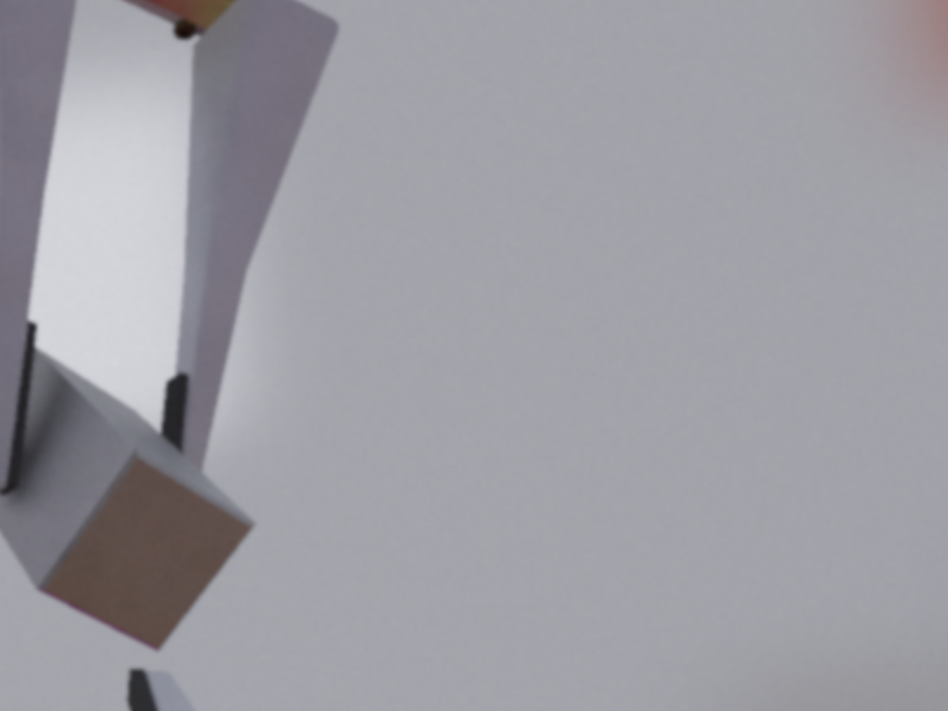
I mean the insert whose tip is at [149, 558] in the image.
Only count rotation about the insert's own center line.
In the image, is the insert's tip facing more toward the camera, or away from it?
toward
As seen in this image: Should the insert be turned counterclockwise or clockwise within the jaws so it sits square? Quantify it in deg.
counterclockwise, 13°
